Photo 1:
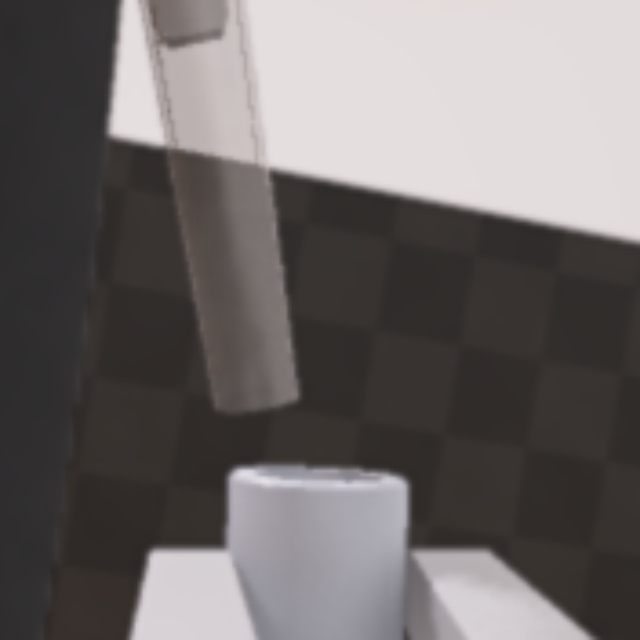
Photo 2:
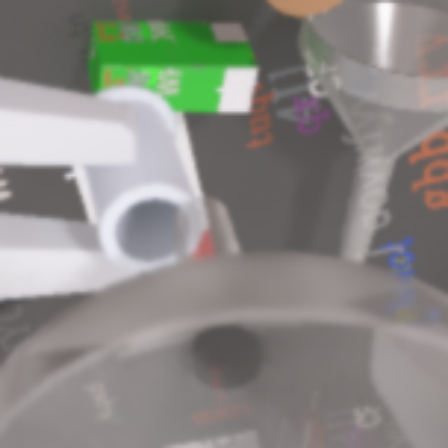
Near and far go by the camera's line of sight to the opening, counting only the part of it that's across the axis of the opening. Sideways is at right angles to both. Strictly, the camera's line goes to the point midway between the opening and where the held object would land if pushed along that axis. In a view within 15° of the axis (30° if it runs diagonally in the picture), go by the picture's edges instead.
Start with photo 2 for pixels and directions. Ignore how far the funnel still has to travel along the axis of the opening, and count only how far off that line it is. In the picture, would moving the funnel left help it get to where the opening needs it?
Yes
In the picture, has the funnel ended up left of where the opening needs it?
No
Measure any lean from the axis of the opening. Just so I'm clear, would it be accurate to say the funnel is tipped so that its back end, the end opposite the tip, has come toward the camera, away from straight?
Yes
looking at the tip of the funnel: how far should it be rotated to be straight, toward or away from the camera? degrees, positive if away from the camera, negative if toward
-13°
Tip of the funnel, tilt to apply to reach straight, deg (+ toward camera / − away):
13°
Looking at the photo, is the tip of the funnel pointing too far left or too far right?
It's pointing too far right.
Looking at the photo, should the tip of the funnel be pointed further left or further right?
It should be pointed further left.
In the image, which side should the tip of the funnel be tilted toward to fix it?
Left
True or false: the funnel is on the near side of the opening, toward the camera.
True
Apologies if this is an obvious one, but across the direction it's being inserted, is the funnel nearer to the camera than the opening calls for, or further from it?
nearer
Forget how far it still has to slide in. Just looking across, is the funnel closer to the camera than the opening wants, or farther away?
closer
